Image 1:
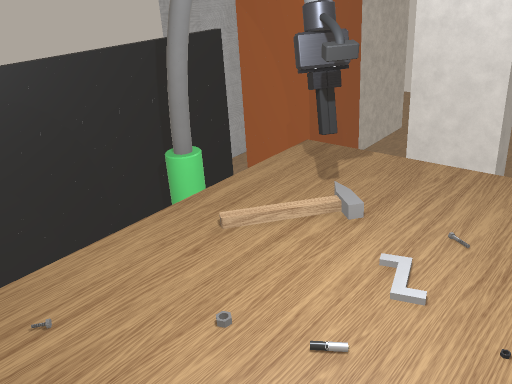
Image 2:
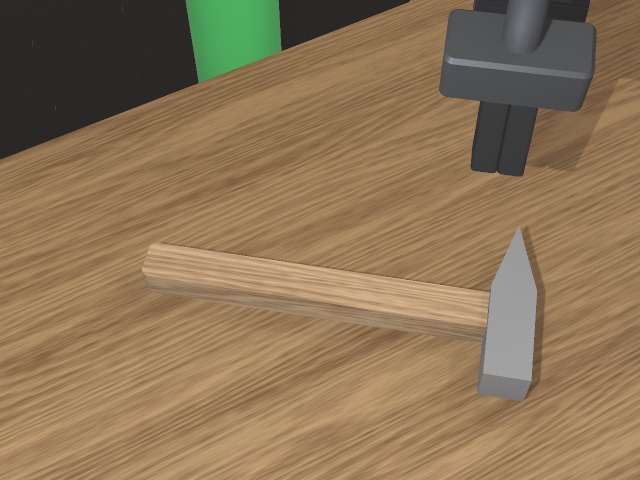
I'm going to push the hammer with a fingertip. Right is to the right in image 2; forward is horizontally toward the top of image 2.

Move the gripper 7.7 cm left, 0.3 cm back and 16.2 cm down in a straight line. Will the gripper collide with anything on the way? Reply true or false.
true
